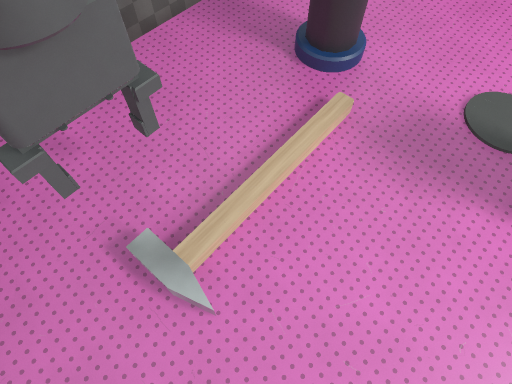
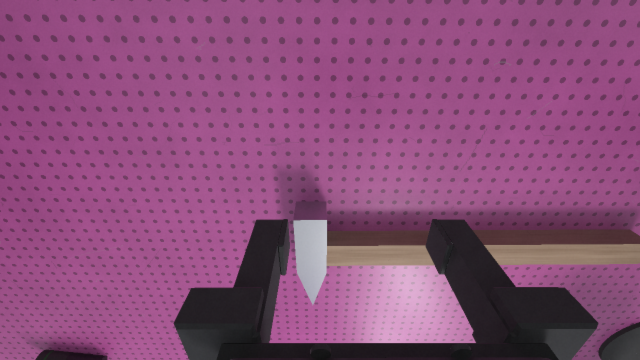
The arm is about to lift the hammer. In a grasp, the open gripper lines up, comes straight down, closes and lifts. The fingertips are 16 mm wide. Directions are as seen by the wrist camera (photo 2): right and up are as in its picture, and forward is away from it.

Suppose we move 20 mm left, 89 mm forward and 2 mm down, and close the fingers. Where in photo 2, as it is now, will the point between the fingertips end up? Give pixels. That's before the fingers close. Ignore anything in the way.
[316, 212]

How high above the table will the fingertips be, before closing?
4 mm

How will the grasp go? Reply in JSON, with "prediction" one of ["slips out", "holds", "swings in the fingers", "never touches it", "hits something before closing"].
{"prediction": "holds"}

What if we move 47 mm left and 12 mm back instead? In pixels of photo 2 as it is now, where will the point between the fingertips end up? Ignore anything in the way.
[246, 238]

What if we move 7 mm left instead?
[342, 233]
